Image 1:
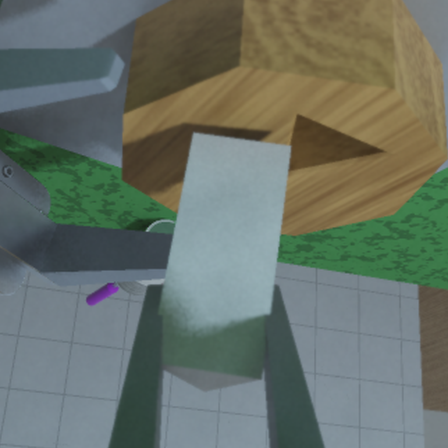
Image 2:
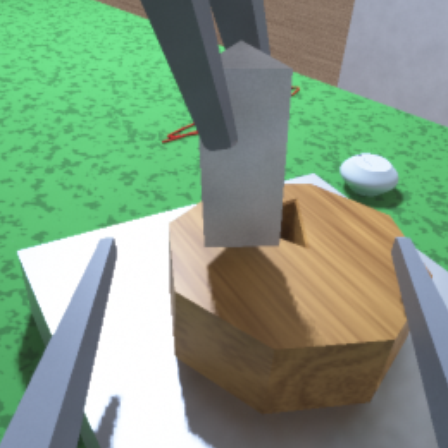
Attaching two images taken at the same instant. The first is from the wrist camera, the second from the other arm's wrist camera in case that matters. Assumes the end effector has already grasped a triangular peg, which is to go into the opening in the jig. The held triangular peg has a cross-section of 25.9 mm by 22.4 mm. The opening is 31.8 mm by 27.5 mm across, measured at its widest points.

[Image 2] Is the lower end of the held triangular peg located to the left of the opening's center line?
Yes

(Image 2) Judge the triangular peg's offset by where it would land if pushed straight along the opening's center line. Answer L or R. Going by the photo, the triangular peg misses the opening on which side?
L

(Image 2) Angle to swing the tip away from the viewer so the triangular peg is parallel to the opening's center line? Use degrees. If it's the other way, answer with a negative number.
-4

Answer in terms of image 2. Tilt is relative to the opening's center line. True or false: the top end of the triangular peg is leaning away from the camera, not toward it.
False

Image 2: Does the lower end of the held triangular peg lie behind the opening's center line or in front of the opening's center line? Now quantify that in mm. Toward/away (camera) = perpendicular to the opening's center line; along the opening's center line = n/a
In front, 19.6 mm

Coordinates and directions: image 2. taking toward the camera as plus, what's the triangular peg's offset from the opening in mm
+19.6 mm

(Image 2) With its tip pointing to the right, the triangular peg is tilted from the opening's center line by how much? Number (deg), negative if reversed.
4

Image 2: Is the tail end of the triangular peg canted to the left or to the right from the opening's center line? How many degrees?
Left, 4 deg

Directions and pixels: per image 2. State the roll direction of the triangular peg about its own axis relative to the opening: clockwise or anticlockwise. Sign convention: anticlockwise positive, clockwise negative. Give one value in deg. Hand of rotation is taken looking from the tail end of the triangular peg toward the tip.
30

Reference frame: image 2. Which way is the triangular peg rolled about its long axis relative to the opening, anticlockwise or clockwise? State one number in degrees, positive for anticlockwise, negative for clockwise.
30

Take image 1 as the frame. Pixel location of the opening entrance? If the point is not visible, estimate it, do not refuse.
(322, 150)

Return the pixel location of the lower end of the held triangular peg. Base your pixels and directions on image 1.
(240, 155)

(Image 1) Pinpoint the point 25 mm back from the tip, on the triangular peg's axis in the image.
(227, 236)

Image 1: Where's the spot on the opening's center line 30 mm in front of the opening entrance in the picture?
(320, 248)

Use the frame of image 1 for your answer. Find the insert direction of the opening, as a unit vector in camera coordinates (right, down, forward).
[0.07, -0.94, 0.34]

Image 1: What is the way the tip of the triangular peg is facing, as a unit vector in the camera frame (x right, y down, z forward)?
[0.16, -0.91, 0.38]

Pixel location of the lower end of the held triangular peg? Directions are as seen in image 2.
(241, 232)

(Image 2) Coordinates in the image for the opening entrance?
(277, 220)

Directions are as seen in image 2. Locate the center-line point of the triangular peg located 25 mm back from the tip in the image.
(241, 173)

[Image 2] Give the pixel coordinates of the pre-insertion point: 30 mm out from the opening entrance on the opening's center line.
(288, 153)

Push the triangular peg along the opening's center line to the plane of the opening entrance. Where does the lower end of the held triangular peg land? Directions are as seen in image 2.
(239, 246)

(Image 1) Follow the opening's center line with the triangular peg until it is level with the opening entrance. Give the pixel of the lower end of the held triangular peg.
(241, 135)
